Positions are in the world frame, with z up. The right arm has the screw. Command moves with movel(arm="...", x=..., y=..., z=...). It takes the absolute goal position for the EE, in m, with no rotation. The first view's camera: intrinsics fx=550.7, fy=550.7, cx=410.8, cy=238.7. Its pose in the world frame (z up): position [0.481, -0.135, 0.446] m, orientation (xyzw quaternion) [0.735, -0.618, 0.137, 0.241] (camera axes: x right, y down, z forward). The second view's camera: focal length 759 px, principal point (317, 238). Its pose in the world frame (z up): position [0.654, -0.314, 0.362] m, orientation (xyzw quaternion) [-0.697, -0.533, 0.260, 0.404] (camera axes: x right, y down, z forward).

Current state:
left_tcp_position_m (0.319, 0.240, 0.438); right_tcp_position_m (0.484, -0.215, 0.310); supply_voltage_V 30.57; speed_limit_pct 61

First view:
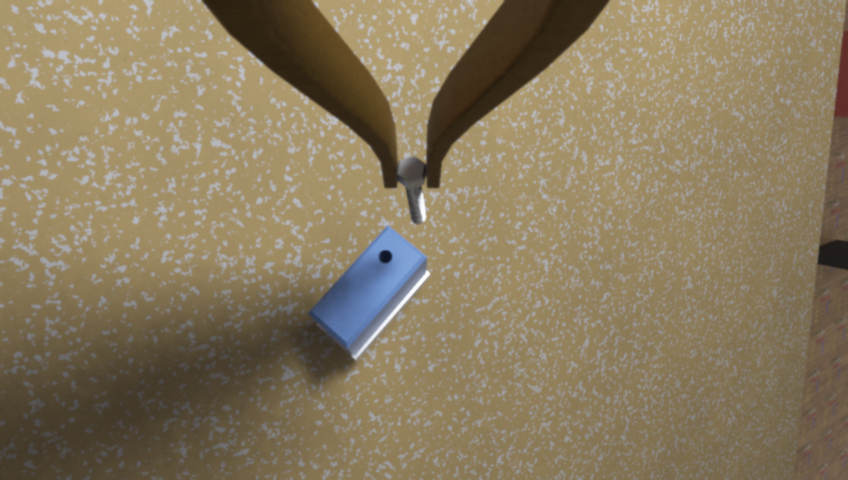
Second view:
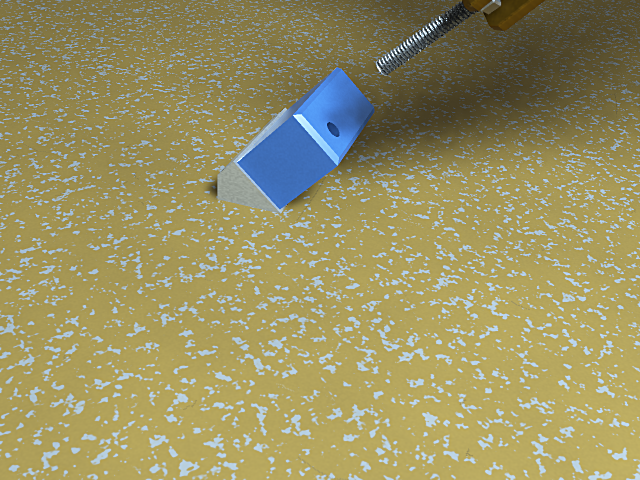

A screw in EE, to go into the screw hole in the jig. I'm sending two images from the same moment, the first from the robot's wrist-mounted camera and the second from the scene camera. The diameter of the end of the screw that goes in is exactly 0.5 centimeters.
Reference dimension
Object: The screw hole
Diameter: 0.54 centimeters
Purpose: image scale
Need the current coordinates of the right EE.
(0.484, -0.215, 0.310)

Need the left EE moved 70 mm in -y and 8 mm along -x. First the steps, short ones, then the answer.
Now at (0.319, 0.240, 0.438)
Move by (-0.008, -0.070, 0.000)
x: 0.319 - 0.008 = 0.311
y: 0.240 - 0.070 = 0.170
z: 0.438 + 0.000 = 0.438
So: movel(arm="left", x=0.311, y=0.170, z=0.438)

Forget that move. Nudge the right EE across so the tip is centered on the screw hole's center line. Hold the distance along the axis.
movel(arm="right", x=0.477, y=-0.204, z=0.306)
